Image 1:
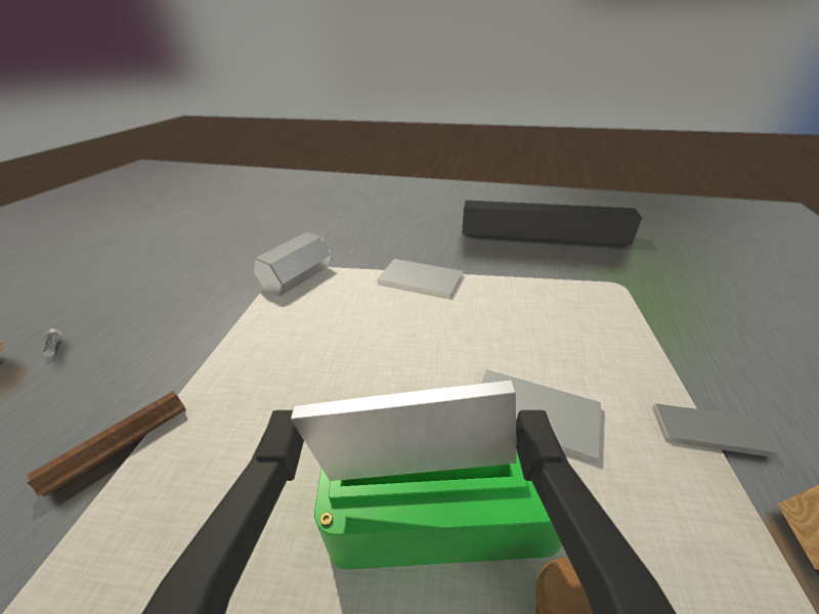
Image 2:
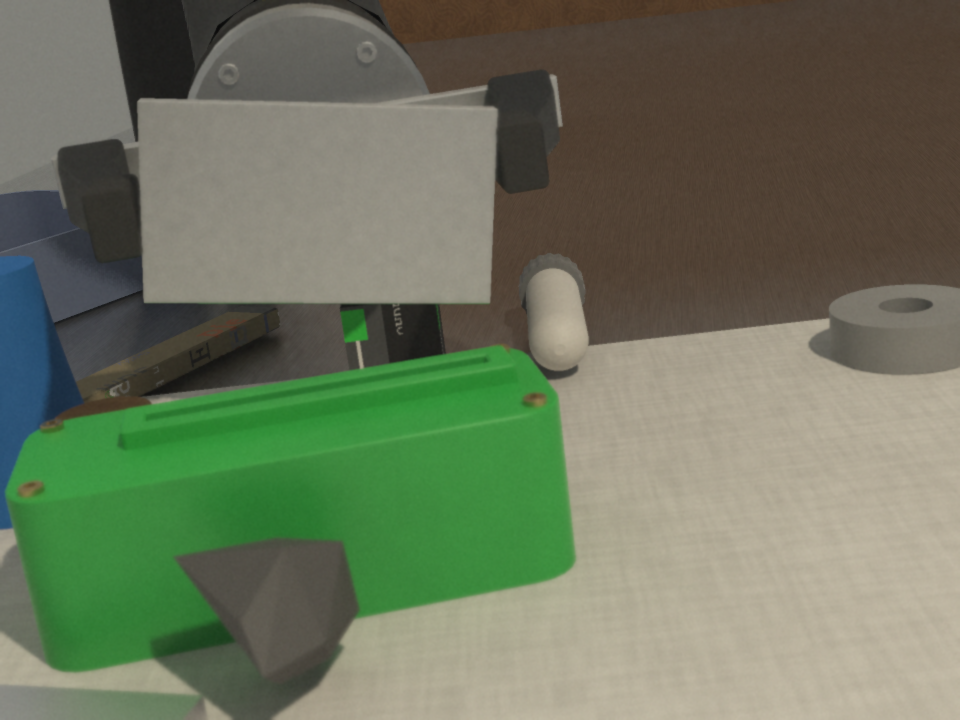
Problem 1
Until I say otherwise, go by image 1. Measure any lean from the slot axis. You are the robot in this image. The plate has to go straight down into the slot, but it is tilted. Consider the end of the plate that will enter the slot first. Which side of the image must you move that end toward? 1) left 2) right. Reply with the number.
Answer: 1

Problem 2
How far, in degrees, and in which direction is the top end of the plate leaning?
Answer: 9° to the left

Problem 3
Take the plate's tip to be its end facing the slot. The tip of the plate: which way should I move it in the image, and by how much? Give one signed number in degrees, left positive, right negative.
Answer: 9°

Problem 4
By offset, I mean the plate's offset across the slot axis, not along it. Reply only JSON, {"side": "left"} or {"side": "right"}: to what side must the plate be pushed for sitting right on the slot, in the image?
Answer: {"side": "right"}

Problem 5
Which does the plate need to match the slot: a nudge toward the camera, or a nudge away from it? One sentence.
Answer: It needs a nudge away from the camera.

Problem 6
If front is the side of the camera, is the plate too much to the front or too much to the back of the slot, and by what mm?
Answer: Too much to the front, 5.8 mm.

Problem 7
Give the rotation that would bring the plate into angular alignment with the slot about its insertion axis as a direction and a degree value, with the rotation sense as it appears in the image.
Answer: anticlockwise 3 deg

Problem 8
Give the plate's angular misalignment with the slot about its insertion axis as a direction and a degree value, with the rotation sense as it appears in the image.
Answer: clockwise 3 deg

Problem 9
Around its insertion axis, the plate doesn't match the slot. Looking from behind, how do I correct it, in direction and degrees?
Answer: Counter-clockwise by 3°
